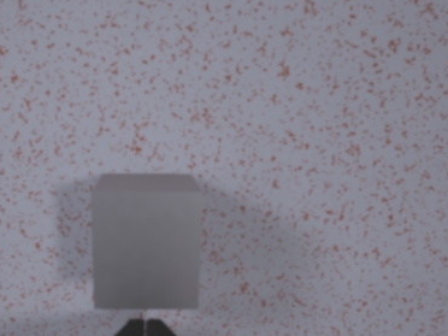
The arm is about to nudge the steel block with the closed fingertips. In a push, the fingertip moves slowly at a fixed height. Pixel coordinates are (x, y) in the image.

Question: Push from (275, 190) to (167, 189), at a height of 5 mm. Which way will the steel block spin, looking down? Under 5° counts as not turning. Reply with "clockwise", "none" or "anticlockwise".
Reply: anticlockwise
